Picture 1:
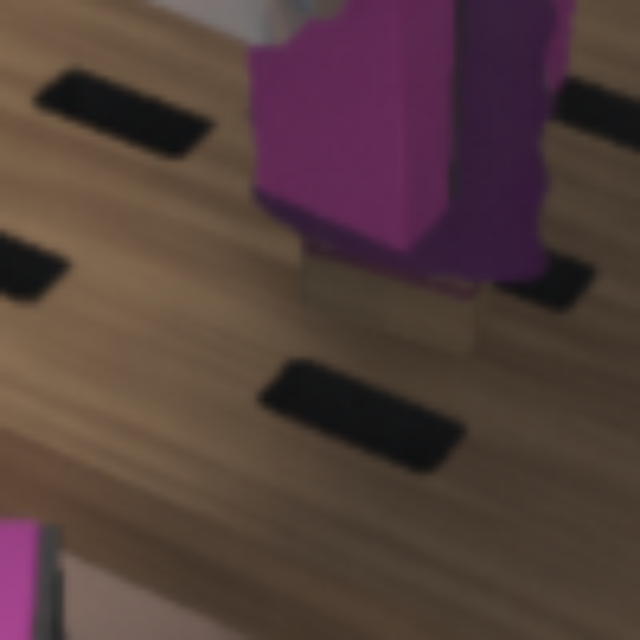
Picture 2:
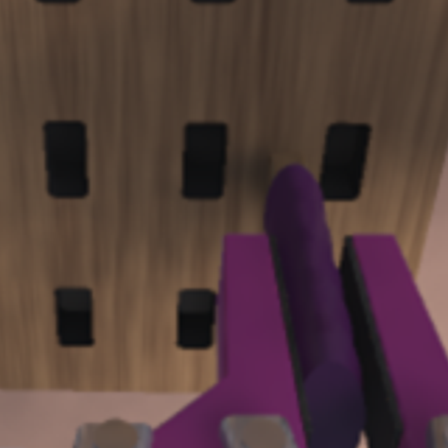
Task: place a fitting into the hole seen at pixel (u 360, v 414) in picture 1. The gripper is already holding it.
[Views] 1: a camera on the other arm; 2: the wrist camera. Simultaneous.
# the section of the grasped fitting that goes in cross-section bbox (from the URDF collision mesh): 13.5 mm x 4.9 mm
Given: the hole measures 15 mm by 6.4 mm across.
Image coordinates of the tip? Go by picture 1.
(396, 311)

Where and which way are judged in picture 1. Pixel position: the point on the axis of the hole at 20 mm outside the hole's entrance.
(363, 200)

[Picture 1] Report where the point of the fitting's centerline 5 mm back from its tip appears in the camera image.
(396, 260)

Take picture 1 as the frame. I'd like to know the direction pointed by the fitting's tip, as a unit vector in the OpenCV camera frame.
[0.03, 0.74, 0.67]

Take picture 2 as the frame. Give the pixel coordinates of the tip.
(287, 185)

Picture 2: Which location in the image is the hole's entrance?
(343, 163)

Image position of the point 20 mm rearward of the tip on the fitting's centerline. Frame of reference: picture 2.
(306, 287)

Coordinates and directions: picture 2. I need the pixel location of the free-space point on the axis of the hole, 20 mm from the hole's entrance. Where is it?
(364, 262)

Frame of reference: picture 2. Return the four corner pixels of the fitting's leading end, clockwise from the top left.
(269, 153), (302, 150), (304, 215), (272, 218)

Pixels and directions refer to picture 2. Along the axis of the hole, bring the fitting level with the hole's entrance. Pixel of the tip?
(285, 172)

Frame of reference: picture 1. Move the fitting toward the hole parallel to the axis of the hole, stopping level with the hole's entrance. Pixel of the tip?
(395, 340)

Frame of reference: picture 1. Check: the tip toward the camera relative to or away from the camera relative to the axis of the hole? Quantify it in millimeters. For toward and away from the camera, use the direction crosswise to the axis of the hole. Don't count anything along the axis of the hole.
8.1 mm away

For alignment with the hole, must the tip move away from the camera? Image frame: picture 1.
no

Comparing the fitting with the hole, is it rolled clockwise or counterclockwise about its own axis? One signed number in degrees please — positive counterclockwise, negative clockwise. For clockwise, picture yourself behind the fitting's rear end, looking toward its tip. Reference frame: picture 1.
7

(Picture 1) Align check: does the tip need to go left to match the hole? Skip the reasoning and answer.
yes

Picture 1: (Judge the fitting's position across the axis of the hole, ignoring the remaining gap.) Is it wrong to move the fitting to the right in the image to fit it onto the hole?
Yes

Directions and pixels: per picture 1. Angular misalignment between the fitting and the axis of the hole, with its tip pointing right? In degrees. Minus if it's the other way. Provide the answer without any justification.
1

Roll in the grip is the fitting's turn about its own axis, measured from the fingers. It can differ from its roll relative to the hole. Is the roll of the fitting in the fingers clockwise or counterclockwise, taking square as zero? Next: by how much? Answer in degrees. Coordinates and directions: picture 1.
8 degrees counterclockwise

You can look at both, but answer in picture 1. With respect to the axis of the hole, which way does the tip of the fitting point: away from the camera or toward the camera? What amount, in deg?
1 degree away
